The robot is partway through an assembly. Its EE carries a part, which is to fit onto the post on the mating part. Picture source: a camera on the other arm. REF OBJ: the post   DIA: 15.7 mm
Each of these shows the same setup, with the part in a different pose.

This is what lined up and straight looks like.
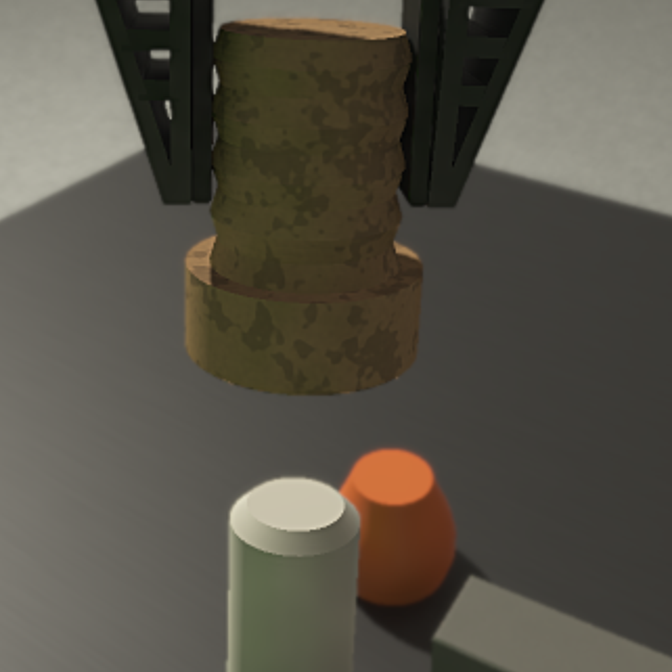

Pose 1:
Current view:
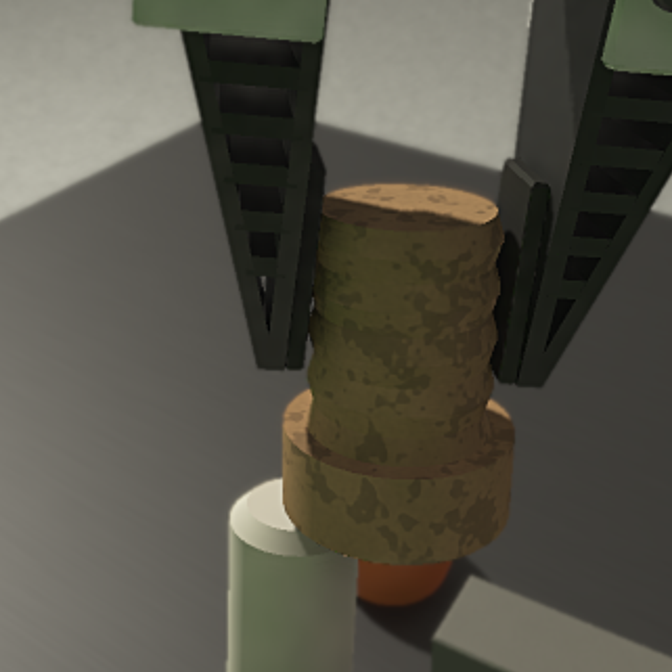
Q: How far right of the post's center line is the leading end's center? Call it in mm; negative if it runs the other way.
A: 11.7
